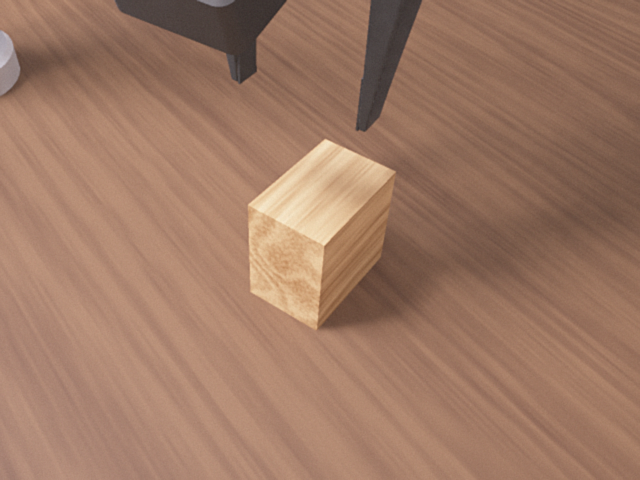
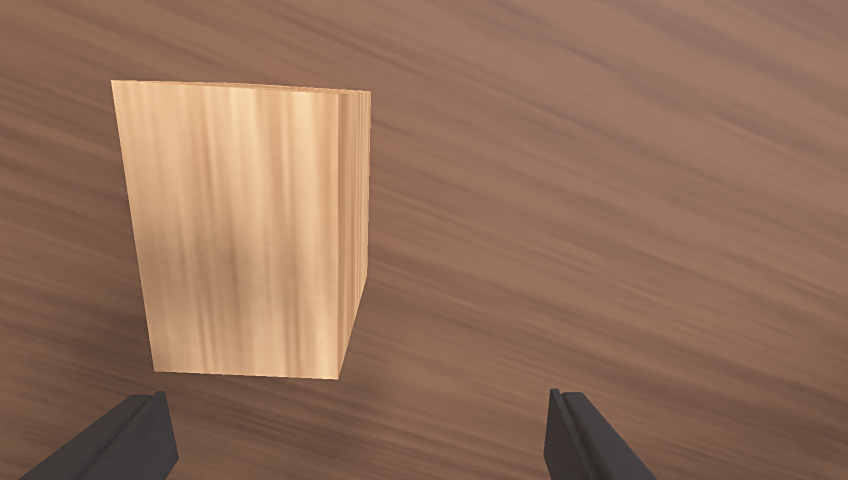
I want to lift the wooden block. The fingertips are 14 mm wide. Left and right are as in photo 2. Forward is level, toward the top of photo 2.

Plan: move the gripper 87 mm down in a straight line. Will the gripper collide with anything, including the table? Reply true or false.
true
